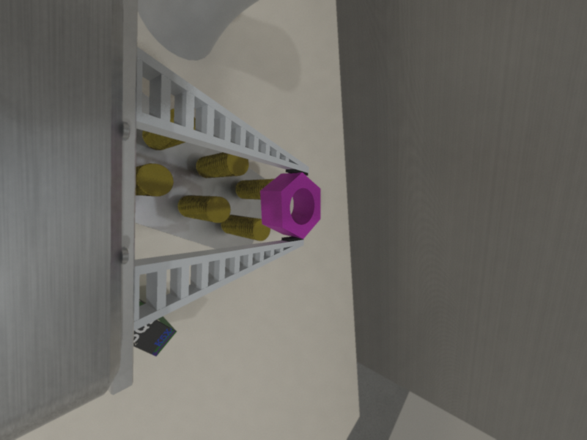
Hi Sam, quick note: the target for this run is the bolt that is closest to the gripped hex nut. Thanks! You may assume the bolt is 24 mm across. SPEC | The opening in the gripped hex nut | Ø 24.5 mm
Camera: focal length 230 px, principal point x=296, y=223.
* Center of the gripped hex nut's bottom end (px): x=281, y=204
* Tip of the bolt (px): x=219, y=209
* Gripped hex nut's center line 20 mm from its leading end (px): x=302, y=206
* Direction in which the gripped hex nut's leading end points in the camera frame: [-0.73, -0.11, 0.67]
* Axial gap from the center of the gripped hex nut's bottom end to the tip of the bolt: 0.0643 m
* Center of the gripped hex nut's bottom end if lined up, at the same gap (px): x=266, y=215
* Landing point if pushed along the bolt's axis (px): x=233, y=201
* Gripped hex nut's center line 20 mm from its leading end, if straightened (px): x=302, y=206
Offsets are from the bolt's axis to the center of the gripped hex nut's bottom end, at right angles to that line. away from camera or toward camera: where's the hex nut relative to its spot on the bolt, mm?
away from camera, 13.2 mm
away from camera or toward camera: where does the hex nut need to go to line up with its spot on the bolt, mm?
toward camera, 13.2 mm
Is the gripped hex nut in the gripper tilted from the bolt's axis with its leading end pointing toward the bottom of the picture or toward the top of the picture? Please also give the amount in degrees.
Up, 1°
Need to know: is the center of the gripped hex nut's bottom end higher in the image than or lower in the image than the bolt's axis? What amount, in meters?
Higher, 0.0083 m
